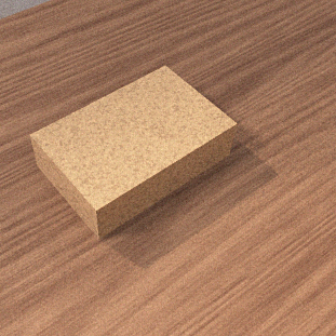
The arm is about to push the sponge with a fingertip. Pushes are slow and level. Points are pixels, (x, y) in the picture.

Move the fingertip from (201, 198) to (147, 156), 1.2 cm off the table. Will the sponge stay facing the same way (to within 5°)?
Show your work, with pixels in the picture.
In the picture, it goes mostly left.
The center of mass is at (134, 145).
The push's line passes through the center of mass.
Pushing left, through the center of mass, slides it with almost no turn.
Answer: Yes
